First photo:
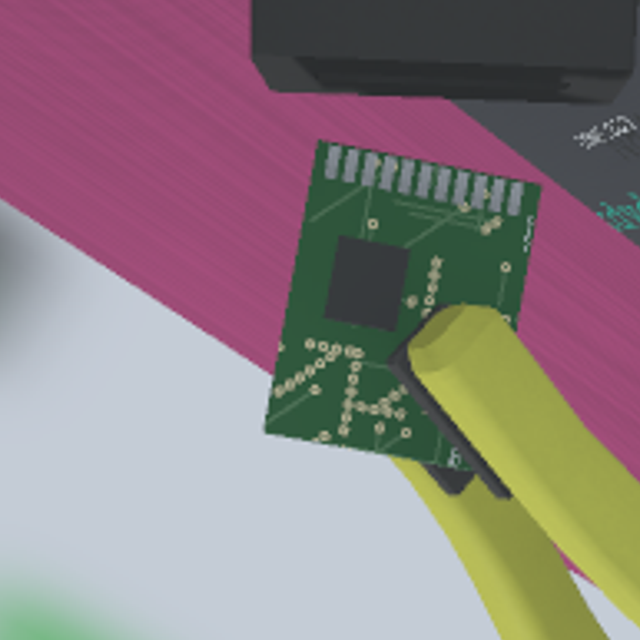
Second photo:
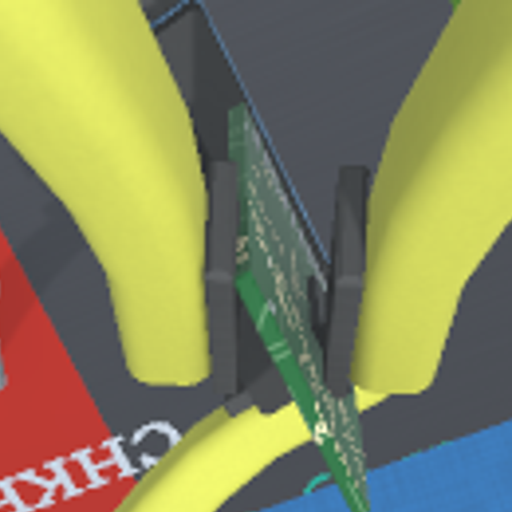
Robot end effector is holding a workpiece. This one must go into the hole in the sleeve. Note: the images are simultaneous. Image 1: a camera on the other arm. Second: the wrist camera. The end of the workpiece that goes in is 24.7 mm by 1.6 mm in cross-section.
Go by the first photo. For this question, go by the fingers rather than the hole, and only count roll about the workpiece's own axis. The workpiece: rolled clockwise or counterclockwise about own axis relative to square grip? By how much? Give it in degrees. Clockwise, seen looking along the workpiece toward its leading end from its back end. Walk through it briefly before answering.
Across its leading end, its midline runs from [318, 141] to [541, 186]
Square in the fingers, that would run from [329, 125] to [520, 198]
So it's rolled about 28° counterclockwise
Answer: 28° counterclockwise
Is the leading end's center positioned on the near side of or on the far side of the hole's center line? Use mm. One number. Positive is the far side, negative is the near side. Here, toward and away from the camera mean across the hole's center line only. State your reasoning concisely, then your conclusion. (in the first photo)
The first photo: leading end at [430, 163], hole at [441, 81]
The second photo: leading end at [292, 228], hole at [234, 234]
Let g be the gap along the axis, d the offset away from the first photo's camera, and s the offset to the right in the first photo
s ≈ -0.9 mm
In the first photo it looks 8.4 mm out along the axis: 0.97 g + 0.25 d = 8.4
In the second photo it looks 5.8 mm across the axis (right is positive): 0.96 d - 0.29 s = 5.8
Solving: g = 7.2 mm, d = 5.8 mm
Answer: 5.8
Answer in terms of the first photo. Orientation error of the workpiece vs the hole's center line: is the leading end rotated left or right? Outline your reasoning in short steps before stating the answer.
Leading end at [430, 163]
30 mm back along its center line: [381, 435]
If it were straight, that would be at [421, 438]
The difference has a component of 39.6 px left
At about 9.14 px/mm, that's 39.6 / 9.14 = 4.3 mm
Its back end leans asin(4.3 / 30) = 8° that way, so its leading end points right
Answer: Right
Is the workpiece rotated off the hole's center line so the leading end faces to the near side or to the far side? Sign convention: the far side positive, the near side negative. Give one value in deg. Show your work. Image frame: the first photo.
If it were straight, the workpiece would be seen about 80° from end-on
It's seen about 72° from end-on
Its back end leans 80 - 72 = 8° to the near side, so its leading end points to the far side
Answer: 8
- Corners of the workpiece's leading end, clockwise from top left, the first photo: [317, 138], [542, 183], [540, 188], [318, 143]
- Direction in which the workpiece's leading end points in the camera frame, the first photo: [0.18, -0.98, 0.04]
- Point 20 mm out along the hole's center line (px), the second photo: [246, 290]
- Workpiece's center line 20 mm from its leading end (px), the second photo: [300, 332]
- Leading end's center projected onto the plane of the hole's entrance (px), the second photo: [286, 210]
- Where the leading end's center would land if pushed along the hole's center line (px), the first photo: [433, 95]
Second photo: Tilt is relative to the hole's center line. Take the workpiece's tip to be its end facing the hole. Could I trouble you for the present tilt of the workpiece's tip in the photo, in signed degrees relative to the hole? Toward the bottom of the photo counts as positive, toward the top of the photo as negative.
-11°
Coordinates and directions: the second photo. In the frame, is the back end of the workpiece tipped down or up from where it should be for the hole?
down
